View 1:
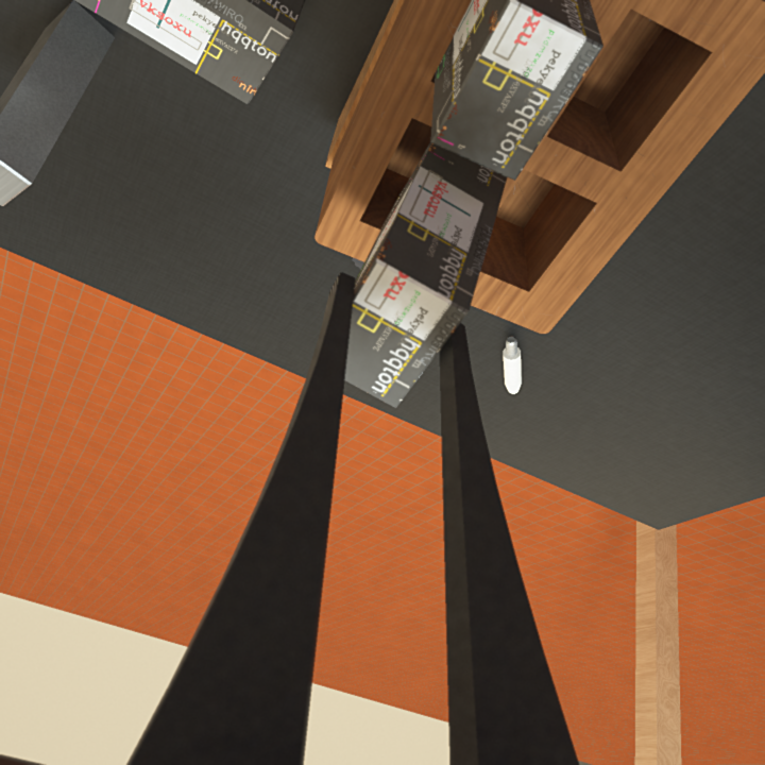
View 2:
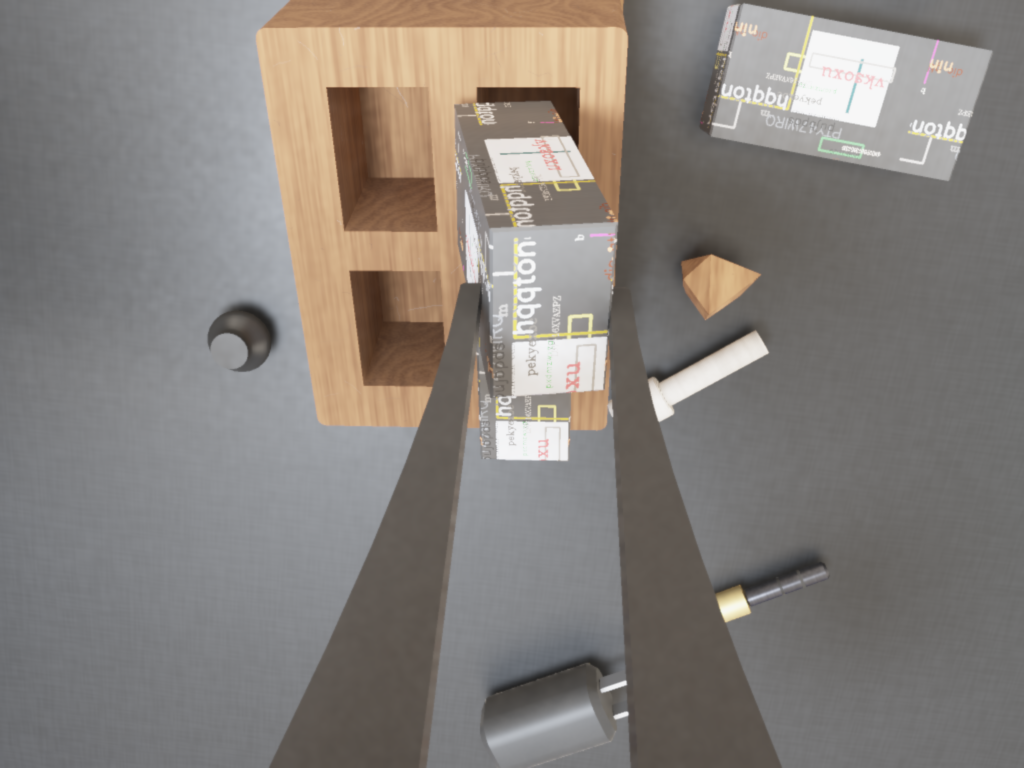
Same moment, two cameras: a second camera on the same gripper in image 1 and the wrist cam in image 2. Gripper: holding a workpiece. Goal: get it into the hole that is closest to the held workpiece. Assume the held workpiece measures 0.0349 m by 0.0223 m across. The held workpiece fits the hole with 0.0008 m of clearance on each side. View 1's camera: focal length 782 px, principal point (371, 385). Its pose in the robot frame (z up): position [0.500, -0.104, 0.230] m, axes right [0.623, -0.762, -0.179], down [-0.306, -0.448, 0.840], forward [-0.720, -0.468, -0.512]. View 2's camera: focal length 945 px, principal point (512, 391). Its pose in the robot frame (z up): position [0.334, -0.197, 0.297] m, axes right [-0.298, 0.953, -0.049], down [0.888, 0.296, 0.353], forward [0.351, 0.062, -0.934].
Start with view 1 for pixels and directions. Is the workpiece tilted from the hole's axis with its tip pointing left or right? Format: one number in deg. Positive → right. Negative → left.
10
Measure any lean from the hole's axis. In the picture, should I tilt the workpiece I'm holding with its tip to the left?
Yes
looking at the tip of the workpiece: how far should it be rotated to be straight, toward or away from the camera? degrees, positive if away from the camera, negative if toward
-4°
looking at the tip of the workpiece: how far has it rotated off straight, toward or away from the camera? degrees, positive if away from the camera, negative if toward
+4°
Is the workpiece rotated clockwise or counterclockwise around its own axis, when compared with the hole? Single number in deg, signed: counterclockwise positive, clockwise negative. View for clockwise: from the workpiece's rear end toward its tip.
-1
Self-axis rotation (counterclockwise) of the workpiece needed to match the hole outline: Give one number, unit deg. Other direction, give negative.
1
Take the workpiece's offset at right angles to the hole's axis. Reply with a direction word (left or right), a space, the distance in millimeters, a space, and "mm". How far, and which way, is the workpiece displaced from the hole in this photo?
right 6.5 mm
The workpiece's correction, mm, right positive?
-6.5 mm
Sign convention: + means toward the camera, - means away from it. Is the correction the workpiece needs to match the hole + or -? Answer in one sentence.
The correction is +.
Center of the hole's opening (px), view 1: (421, 188)
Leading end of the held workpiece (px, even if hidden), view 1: (444, 196)
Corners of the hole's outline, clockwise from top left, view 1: (412, 117), (490, 153), (430, 250), (359, 221)
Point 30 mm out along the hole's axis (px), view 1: (417, 250)
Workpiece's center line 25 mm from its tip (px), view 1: (426, 240)
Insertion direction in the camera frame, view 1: [0.08, -0.71, 0.70]
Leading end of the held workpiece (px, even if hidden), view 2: (502, 174)
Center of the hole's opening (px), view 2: (528, 163)
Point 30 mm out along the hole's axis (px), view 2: (523, 215)
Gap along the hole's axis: 2.3 mm
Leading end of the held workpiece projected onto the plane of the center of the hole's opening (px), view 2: (502, 170)
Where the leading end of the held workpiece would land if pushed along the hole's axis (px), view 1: (444, 192)
